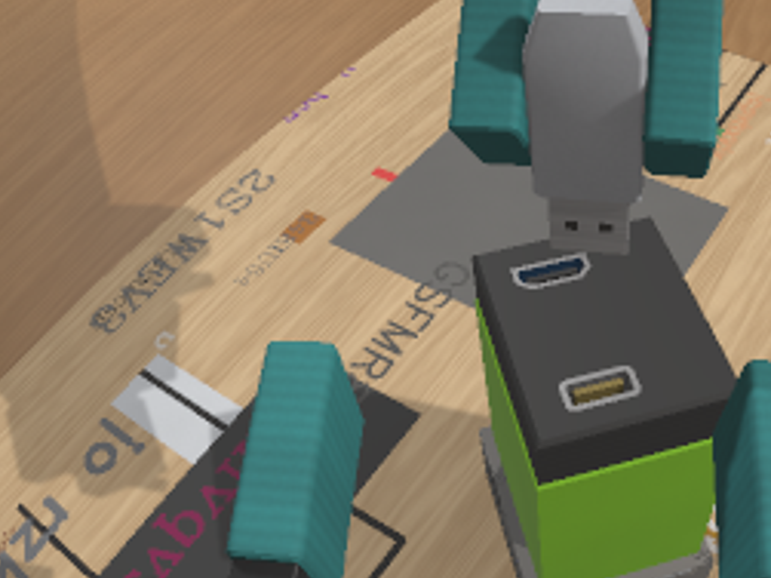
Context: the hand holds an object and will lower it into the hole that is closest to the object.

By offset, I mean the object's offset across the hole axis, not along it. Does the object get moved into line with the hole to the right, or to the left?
right

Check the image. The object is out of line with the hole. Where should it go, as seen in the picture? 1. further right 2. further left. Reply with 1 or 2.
1

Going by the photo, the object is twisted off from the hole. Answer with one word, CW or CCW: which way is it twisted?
CW

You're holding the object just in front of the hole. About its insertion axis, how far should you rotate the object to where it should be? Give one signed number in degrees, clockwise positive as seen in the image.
-25°

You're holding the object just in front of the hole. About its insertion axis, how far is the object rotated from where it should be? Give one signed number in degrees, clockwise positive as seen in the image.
+25°

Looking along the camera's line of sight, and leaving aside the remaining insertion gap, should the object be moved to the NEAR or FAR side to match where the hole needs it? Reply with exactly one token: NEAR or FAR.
NEAR
